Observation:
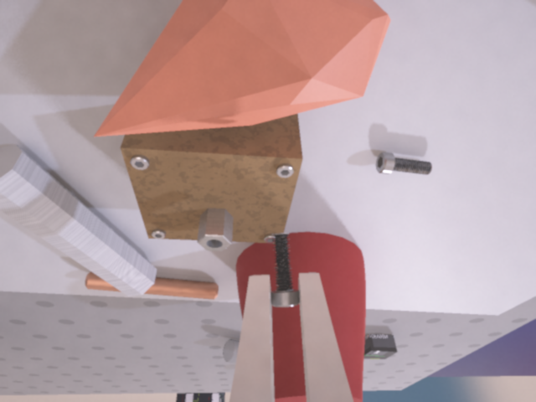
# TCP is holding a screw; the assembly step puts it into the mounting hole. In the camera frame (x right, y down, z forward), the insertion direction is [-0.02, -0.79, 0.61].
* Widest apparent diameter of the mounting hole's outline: 16 px
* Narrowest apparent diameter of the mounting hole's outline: 8 px
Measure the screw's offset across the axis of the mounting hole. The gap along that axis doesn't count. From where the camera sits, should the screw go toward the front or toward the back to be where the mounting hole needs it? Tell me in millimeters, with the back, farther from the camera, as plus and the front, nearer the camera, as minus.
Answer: +23 mm
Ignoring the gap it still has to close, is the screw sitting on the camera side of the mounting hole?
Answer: Yes
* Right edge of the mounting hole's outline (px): [222, 244]
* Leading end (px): [280, 233]
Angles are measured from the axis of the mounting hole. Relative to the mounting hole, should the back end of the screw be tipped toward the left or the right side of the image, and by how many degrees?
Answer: Toward the left side, 4.7 degrees
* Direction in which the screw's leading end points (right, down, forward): [-0.07, -0.99, 0.14]
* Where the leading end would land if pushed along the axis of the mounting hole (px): [279, 210]
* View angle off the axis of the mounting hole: 59.4 deg
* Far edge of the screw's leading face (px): [279, 233]
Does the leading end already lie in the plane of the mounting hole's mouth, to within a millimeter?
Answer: No
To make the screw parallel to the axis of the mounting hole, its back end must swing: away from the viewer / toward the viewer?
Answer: Toward
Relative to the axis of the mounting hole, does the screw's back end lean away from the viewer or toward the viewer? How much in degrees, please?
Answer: 29.2 deg away
